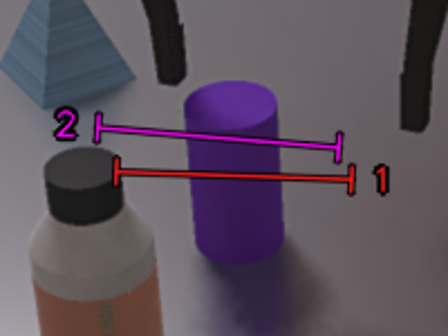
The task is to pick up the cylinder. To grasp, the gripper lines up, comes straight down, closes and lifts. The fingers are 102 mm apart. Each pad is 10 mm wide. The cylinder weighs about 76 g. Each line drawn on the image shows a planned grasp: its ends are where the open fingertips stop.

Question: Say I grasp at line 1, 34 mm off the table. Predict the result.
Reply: It's held firmly, and lifts cleanly.
